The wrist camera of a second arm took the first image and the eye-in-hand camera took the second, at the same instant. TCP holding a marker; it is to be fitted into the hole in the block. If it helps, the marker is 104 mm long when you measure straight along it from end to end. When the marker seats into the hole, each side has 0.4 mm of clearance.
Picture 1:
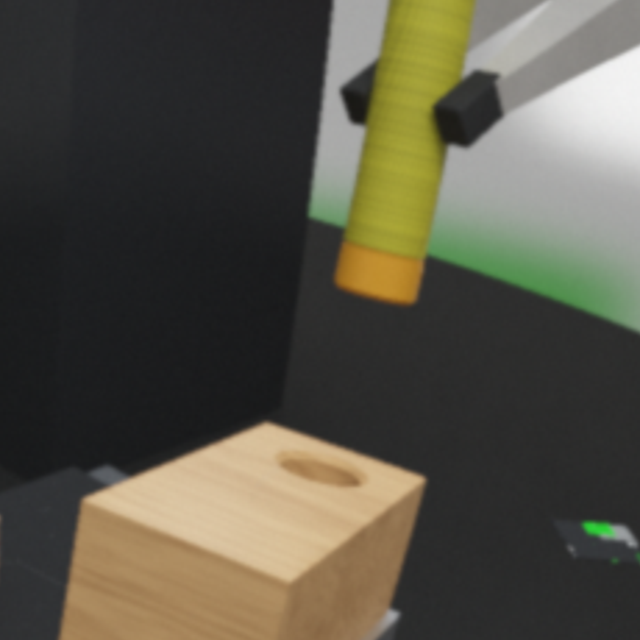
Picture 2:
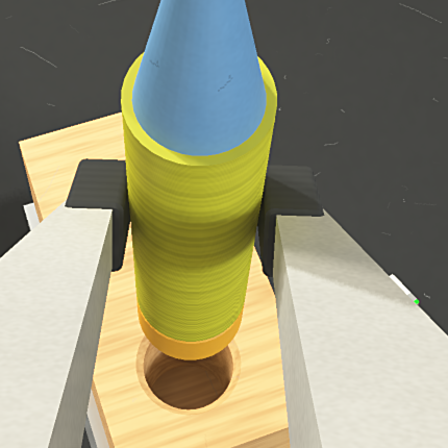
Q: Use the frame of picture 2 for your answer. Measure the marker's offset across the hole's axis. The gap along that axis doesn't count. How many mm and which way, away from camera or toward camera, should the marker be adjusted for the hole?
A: 4.6 mm away from the camera.
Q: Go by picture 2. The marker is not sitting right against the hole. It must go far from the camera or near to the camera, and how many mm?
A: Far from the camera, by 4.6 mm.
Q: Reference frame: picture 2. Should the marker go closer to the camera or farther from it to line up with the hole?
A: Farther
